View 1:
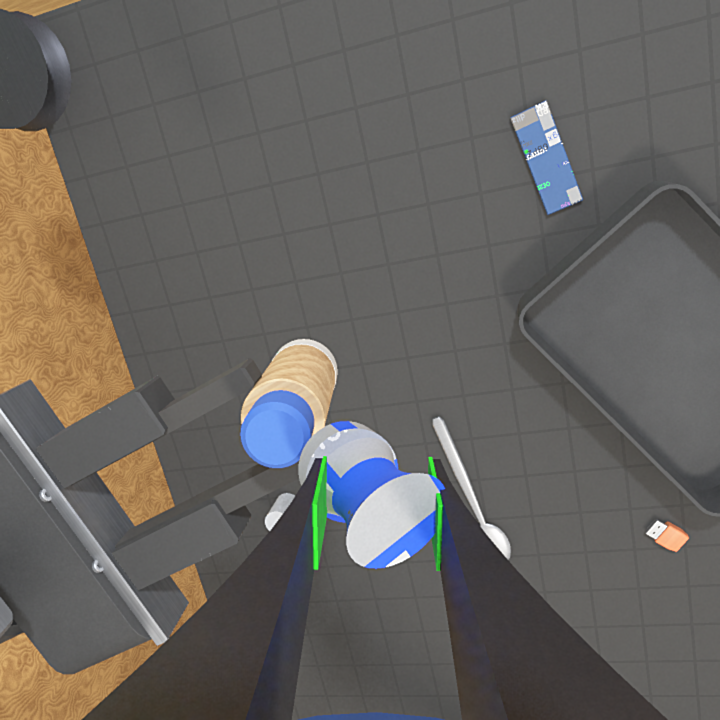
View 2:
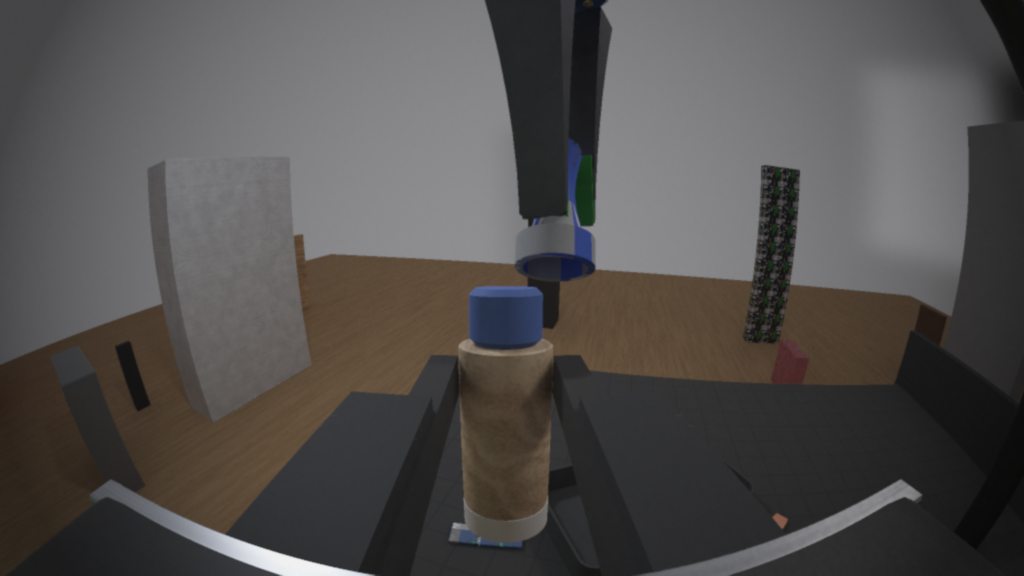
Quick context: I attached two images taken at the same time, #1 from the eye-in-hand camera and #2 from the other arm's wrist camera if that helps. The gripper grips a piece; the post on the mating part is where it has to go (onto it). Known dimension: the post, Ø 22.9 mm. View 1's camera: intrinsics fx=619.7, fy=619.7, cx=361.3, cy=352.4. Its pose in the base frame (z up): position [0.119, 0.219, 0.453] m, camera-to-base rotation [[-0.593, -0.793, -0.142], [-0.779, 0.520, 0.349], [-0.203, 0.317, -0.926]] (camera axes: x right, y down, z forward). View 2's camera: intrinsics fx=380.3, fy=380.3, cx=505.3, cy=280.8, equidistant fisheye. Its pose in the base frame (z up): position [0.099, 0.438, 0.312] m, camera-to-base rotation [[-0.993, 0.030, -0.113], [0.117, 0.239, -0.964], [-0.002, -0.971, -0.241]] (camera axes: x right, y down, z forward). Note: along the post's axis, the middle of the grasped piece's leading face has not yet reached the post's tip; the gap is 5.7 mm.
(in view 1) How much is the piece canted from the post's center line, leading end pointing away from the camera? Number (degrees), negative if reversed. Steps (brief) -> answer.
Leading end at (343, 465)
30 mm back along its center line: (373, 496)
If it were straight, that would be at (336, 510)
The difference has a component of 20.5 px toward the camera
At about 3.41 px/mm, that's 20.5 / 3.41 = 6.0 mm
Its back end leans asin(6.0 / 30) = 12° that way, so its leading end points away from the camera
Answer: 12
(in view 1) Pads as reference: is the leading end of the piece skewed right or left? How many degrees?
left, 19°
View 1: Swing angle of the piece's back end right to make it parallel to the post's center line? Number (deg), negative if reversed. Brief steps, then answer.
Leading end at (343, 465)
30 mm back along its center line: (373, 496)
If it were straight, that would be at (336, 510)
The difference has a component of 31.7 px right
At about 3.69 px/mm, that's 31.7 / 3.69 = 8.6 mm
Its back end leans asin(8.6 / 30) = 17° that way, so its leading end points left
Answer: -17
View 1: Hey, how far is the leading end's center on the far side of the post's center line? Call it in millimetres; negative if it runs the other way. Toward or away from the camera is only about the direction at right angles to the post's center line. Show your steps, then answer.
View 1: leading end at (343, 465), post at (274, 437)
View 2: leading end at (554, 269), post at (505, 287)
Let g be the gap along the axis, d the offset away from view 1's camera, and s the offset to the right in view 1
s ≈ 23.6 mm
In view 1 it looks -0.5 mm out along the axis: 0.39 g + 0.91 d - 0.14 s = -0.5
In view 2 it looks 6.6 mm out along the axis: 1.0 g - 0.04 d + 0.04 s = 6.6
Solving: g = 5.7 mm, d = 0.6 mm
Answer: 0.6
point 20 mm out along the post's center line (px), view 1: (263, 462)
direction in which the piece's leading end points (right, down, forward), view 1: [-0.31, -0.10, 0.95]
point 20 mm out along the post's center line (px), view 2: (505, 223)
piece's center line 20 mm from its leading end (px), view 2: (556, 218)
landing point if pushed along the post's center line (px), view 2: (554, 285)
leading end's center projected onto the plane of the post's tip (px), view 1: (343, 458)
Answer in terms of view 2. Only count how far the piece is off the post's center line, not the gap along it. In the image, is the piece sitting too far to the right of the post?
Yes
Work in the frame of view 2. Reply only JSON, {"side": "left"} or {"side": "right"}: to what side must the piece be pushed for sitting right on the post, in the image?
{"side": "left"}
